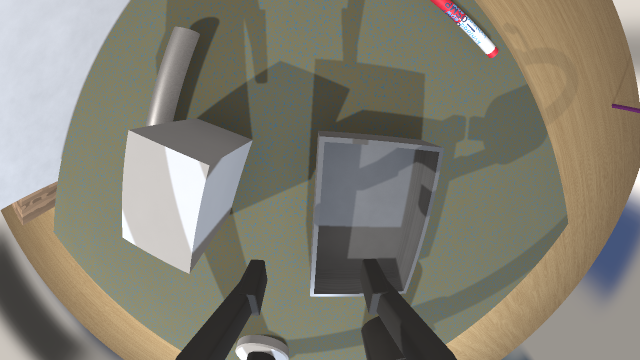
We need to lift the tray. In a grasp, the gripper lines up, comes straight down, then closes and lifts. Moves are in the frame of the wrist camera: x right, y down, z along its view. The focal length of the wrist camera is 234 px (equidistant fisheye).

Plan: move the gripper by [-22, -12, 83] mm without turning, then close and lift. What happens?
It's held firmly, and lifts cleanly.

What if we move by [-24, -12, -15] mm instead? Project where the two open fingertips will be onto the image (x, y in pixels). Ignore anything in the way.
[224, 259] and [326, 262]

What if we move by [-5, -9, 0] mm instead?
[259, 259] and [354, 259]

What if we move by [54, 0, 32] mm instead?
[339, 257] and [414, 252]

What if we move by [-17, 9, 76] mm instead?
[266, 250] and [331, 250]

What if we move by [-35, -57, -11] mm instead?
[209, 189] and [309, 189]

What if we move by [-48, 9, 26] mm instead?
[219, 265] and [296, 269]

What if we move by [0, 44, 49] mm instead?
[280, 293] and [350, 292]

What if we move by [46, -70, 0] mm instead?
[333, 169] and [425, 169]
